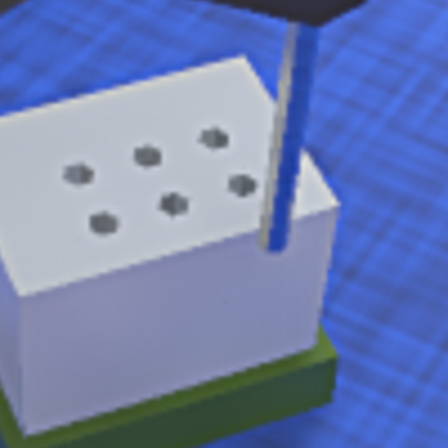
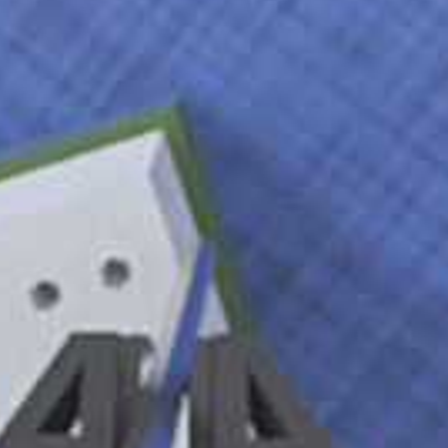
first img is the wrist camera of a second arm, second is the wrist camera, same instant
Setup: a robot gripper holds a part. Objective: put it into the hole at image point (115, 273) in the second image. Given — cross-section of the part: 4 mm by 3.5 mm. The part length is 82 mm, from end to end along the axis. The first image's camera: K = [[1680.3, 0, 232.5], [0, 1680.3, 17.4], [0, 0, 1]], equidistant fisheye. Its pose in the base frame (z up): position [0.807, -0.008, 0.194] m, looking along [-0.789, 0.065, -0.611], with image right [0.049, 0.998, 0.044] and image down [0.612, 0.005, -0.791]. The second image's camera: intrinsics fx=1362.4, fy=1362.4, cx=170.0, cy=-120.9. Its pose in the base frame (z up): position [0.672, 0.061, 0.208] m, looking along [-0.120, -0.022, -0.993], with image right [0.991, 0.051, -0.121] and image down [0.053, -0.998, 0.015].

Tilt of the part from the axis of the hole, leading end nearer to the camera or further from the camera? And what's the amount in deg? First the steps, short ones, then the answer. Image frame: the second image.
If it were straight, the part would be seen about 15° from end-on
It's seen about 15° from end-on
Its tail end leans 15 - 15 = 0°
Answer: 0 degrees
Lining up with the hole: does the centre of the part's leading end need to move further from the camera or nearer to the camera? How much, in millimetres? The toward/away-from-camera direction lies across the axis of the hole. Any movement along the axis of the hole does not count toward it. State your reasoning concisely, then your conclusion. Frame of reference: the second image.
The second image: leading end at x=200, y=252, hole at x=115, y=273
The first image: leading end at x=272, y=244, hole at x=242, y=185
Let g be the gap along the axis, d the offset away from the second image's camera, and s the offset to the right in the second image
s ≈ 9.6 mm
In the second image it looks -5.7 mm out along the axis: 0.29 g + 0.95 d - 0.09 s = -5.7
In the first image it looks -7.0 mm out along the axis: 0.68 g + 0.03 d - 0.73 s = -7.0
Solving: g = 0.2 mm, d = -5.2 mm
Answer: 5.2 mm further
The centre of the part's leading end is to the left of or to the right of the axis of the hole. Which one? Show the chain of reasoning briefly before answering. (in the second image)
Leading end at x=200, y=252, hole at x=115, y=273
Gap along the axis ≈ 0.2 mm
Pushed straight in, it lands at x=200, y=252
Its miss has a component of 78.4 px to the right
Scale that way ≈ 8.14 px/mm
Offset = 78.4 / 8.14 = 9.6 mm
Answer: Right
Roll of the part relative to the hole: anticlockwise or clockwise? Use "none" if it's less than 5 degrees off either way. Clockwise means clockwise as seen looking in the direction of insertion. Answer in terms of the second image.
Clockwise
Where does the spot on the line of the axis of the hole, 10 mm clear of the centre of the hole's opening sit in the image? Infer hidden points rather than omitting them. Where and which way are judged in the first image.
x=248, y=131
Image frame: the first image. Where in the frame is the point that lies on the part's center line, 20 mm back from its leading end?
x=289, y=130
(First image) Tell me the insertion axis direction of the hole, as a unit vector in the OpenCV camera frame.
[-0.07, 0.75, 0.66]
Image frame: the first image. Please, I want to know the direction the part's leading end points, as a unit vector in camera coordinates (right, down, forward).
[-0.08, 0.77, 0.63]
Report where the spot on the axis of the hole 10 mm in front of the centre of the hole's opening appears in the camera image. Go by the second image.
x=107, y=298
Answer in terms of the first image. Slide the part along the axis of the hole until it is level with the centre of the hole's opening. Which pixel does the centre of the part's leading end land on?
x=272, y=245
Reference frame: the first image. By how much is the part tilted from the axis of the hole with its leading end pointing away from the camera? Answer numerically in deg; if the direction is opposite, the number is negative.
-2
